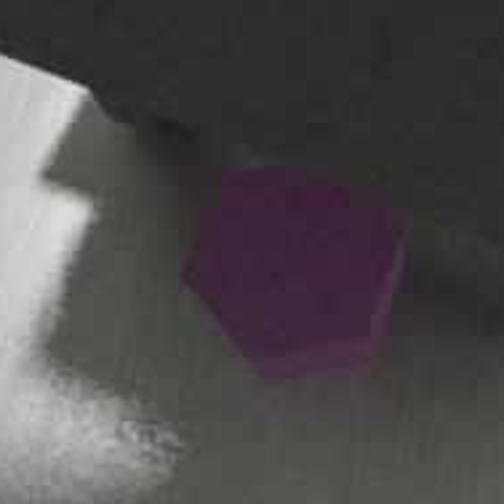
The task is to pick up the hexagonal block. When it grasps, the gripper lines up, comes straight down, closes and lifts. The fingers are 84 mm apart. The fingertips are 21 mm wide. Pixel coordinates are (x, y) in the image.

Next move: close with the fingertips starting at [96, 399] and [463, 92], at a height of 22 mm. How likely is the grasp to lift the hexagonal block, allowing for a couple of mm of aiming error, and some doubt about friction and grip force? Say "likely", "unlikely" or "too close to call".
too close to call
